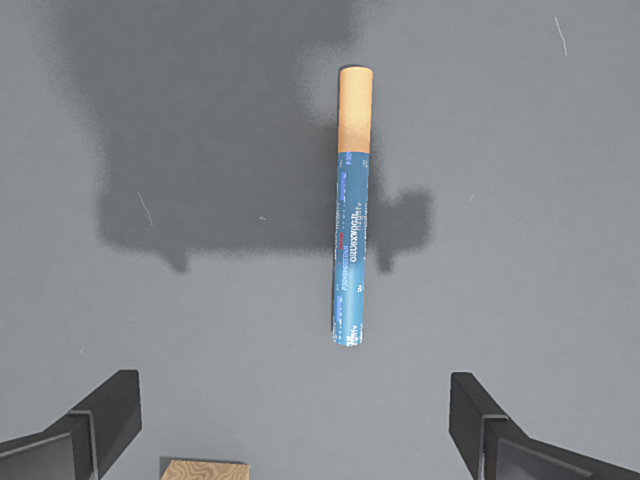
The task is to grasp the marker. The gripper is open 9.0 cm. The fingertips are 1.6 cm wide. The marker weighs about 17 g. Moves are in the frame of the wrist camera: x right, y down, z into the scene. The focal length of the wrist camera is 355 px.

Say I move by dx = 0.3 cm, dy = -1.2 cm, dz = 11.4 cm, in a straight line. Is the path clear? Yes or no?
No

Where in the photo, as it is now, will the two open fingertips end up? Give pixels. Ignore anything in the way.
(238, 296) and (385, 296)

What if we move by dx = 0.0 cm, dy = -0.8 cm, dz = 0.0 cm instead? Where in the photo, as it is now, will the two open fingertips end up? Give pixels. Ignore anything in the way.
(141, 372) and (449, 375)

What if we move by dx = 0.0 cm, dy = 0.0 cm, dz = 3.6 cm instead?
(186, 359) and (415, 360)

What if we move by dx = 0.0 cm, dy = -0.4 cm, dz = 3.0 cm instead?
(181, 354) and (420, 355)

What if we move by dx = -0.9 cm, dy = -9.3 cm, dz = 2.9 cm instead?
(155, 117) and (395, 115)

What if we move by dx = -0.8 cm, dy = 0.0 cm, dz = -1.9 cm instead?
(69, 434) and (443, 438)

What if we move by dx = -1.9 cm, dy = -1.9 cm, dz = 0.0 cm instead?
(77, 334) and (384, 336)
